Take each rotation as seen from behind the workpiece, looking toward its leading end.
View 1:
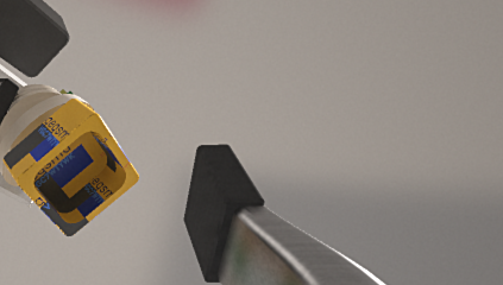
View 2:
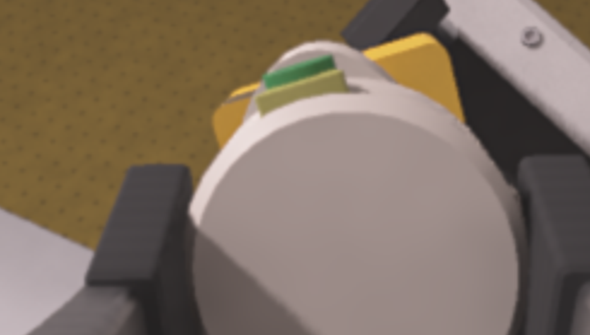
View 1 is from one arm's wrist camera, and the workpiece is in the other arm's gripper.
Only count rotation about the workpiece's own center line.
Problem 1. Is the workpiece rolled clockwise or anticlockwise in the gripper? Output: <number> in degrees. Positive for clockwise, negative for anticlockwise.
-15

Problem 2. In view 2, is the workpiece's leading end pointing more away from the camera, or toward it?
away

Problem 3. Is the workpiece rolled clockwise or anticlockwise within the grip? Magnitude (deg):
15° anticlockwise

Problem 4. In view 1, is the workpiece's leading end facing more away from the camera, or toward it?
toward
